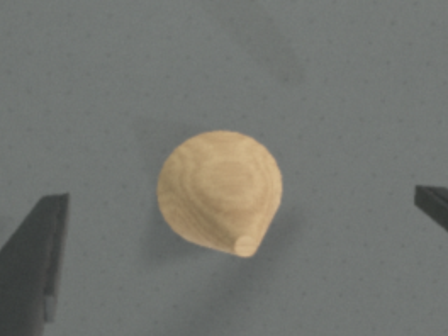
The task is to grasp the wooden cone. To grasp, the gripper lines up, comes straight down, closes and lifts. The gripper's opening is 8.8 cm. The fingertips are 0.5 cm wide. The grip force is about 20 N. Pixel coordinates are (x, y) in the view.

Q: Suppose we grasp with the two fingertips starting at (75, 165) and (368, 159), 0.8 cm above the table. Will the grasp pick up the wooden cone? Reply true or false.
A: false
